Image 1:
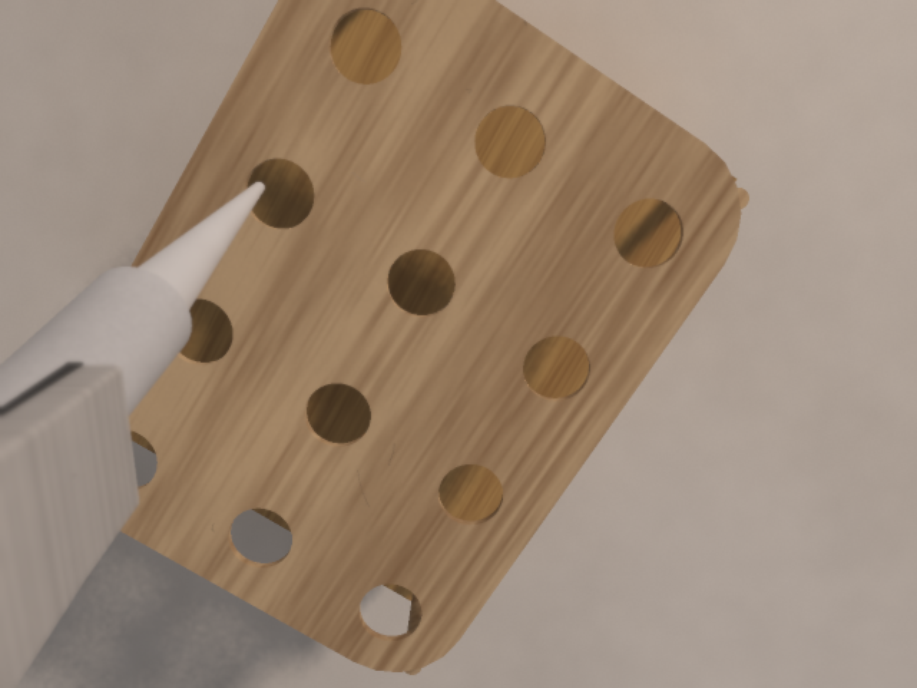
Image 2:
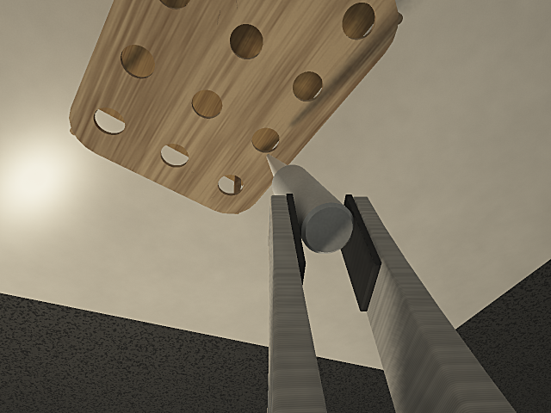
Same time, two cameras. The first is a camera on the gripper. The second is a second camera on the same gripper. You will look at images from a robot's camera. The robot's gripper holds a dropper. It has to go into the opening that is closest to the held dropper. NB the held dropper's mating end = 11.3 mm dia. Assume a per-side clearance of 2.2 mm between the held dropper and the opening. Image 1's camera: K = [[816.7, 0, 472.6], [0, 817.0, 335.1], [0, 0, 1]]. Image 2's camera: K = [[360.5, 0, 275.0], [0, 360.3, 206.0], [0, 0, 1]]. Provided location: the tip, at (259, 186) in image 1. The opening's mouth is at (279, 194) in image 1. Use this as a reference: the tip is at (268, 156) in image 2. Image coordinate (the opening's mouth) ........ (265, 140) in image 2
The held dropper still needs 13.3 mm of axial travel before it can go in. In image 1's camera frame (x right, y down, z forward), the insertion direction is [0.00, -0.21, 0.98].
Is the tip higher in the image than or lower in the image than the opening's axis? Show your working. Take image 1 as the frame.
Tip at (259, 186), opening at (279, 194)
Gap along the axis ≈ 13.3 mm
Pushed straight in, it lands at (274, 185)
Its miss has a component of 9.3 px up in the image
Scale that way ≈ 4.54 px/mm
Offset = 9.3 / 4.54 = 2.0 mm
Final answer: higher
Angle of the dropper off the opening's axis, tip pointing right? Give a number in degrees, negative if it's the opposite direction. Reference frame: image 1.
7
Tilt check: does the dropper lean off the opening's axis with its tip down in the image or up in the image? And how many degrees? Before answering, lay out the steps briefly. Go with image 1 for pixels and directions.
Tip at (259, 186)
50 mm back along its center line: (150, 303)
If it were straight, that would be at (172, 197)
The difference has a component of 108.5 px down in the image
At about 6.6 px/mm, that's 108.5 / 6.6 = 16.4 mm
Its rear end leans asin(16.4 / 50) = 19° that way, so its tip points up in the image
Final answer: 19° up
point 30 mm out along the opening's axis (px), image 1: (242, 200)
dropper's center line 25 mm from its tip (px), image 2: (277, 167)
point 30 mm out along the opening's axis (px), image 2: (268, 170)
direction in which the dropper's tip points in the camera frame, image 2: [-0.19, -0.34, 0.92]
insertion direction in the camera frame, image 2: [-0.06, -0.63, 0.77]
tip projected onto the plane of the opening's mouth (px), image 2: (267, 143)
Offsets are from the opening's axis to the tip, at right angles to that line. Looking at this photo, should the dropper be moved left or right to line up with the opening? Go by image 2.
It should be moved left.
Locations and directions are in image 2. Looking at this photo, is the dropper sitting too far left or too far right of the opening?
It's sitting too far right.
